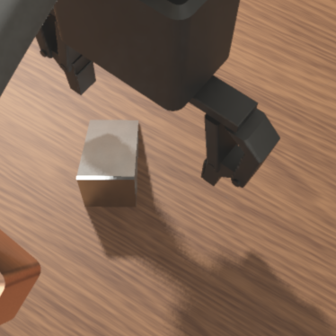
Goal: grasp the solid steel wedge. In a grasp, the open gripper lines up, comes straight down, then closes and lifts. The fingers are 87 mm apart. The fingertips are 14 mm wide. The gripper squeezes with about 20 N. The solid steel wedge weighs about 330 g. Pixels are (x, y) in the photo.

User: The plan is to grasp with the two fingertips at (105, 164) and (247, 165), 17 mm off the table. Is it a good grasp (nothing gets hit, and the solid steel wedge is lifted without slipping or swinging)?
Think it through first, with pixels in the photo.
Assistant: Way in: a finger hits the solid steel wedge at (88, 163).
Answer: No.
